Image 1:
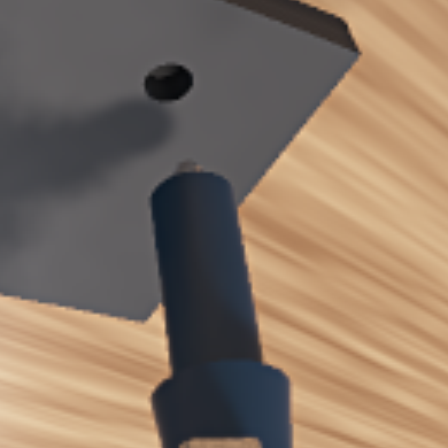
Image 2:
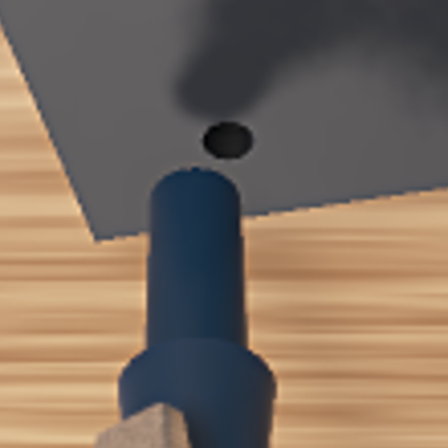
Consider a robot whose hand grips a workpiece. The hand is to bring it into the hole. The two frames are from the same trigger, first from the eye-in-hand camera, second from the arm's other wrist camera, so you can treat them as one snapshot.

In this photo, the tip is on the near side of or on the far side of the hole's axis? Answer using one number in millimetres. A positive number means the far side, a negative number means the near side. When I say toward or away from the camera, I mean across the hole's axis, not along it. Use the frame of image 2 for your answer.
-4.3

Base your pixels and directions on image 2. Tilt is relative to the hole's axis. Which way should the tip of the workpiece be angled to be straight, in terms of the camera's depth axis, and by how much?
Toward the camera, 4.7°

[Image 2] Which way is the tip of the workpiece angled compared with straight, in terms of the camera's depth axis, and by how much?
Away from the camera, 4.7°

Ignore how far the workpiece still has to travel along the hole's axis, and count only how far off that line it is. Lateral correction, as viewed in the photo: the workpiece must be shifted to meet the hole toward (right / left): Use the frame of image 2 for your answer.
Right

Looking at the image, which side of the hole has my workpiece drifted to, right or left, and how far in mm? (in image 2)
Left, 4.4 mm
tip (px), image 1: (187, 167)
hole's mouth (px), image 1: (168, 83)
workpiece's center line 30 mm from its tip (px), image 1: (216, 364)
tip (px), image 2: (194, 174)
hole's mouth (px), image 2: (228, 141)
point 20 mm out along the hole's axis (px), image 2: (234, 256)
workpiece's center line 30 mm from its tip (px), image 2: (196, 360)
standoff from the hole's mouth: 10.3 mm
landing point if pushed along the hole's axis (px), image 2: (192, 117)
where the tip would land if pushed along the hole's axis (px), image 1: (174, 115)

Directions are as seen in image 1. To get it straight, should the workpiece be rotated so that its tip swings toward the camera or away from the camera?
Away from the camera

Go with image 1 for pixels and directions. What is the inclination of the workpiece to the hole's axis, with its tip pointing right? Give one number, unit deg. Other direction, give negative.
+3.6

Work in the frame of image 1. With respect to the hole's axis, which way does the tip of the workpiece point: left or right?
right
